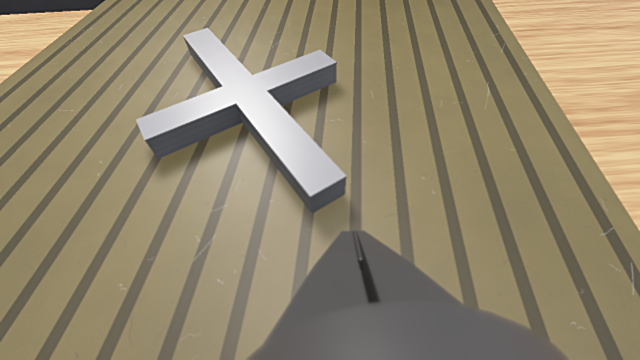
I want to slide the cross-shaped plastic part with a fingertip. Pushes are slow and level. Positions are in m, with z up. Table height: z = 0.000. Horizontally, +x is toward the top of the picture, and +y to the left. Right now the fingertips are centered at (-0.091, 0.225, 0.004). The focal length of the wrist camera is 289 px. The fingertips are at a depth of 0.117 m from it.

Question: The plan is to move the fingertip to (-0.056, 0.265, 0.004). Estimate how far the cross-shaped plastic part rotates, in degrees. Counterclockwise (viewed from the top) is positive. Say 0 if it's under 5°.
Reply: -8

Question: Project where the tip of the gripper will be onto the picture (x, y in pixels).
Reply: (264, 169)

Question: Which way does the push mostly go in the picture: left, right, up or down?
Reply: left

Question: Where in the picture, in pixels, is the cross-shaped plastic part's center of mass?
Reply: (247, 98)
